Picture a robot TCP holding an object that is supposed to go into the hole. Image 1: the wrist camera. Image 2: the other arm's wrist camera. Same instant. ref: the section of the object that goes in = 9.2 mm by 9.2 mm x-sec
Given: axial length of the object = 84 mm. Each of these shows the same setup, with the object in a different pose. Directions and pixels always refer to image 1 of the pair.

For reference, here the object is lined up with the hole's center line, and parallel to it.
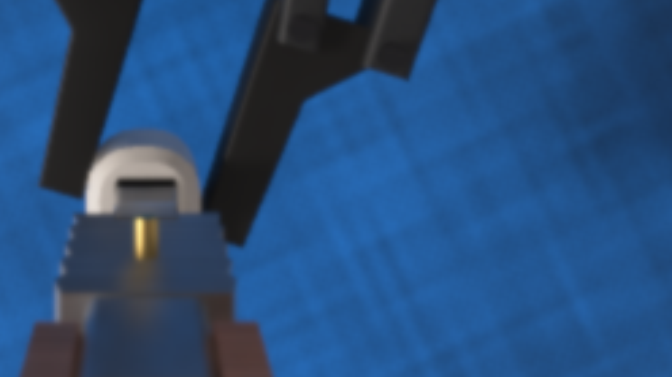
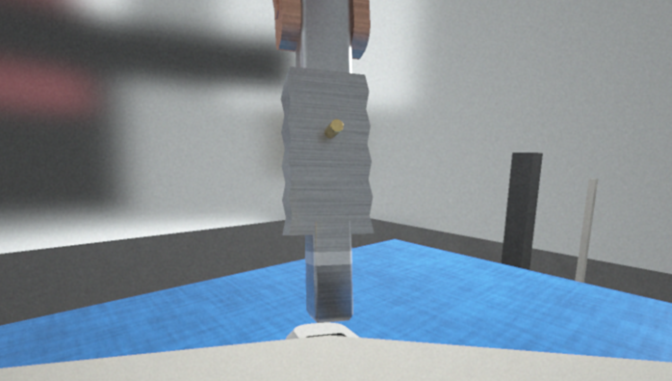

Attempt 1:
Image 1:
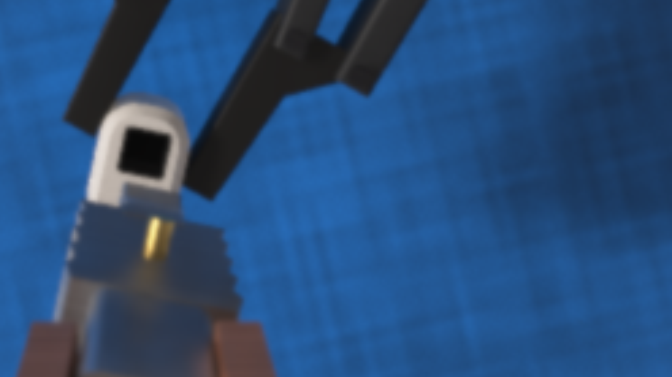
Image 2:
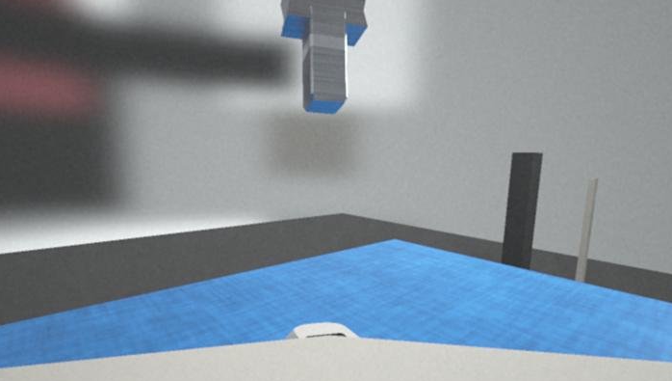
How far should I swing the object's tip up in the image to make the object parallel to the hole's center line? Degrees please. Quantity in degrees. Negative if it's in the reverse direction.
0.1
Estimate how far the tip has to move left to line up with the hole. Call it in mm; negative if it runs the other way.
0
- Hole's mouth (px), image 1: [144, 153]
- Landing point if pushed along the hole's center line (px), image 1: [144, 153]
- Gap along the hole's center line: 56 mm
